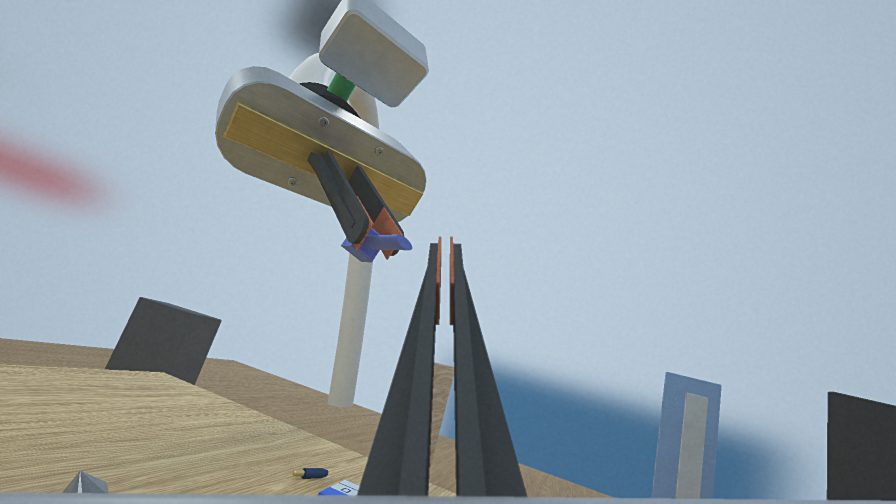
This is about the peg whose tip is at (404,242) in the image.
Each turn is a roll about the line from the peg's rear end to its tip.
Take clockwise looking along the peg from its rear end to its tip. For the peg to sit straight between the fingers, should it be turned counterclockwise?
no

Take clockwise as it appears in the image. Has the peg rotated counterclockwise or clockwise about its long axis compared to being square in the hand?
clockwise

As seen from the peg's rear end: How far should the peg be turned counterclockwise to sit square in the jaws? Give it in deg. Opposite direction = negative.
-20
